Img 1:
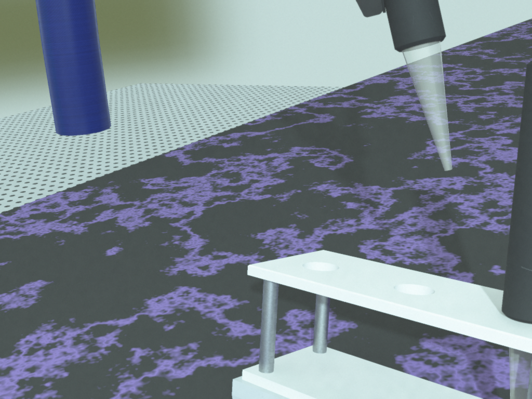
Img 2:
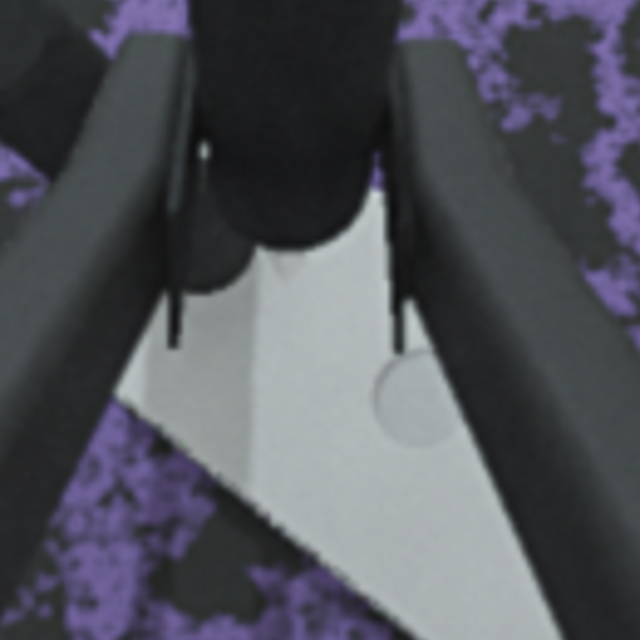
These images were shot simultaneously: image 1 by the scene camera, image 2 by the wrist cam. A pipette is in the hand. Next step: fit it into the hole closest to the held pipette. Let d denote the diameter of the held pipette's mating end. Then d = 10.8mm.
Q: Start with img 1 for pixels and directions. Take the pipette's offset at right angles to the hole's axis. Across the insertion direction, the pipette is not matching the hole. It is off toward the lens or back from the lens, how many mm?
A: Toward the lens, 4 mm.
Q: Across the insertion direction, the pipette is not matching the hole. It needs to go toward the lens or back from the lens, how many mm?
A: Back from the lens, 4 mm.
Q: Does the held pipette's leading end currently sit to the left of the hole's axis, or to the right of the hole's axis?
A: Right
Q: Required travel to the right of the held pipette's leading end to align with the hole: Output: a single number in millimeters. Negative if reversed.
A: -7
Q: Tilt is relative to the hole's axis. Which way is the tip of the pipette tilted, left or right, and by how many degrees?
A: Right, 17 degrees
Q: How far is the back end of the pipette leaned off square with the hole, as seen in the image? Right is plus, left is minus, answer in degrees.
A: -17°
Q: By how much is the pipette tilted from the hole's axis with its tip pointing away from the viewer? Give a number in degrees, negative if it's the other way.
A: -1
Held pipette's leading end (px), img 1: (448, 170)
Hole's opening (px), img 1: (414, 289)
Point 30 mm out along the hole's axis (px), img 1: (422, 188)
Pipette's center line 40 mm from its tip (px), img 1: (417, 30)
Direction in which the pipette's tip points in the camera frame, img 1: [0.23, 0.97, 0.06]
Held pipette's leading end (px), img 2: (287, 272)
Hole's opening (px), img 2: (419, 397)
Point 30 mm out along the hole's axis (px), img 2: (358, 331)
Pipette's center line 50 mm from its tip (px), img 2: (291, 122)
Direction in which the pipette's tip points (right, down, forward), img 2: [-0.01, 0.42, 0.91]
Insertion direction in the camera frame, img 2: [0.28, 0.46, 0.84]
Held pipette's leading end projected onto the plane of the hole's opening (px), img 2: (371, 359)
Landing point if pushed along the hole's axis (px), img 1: (437, 295)
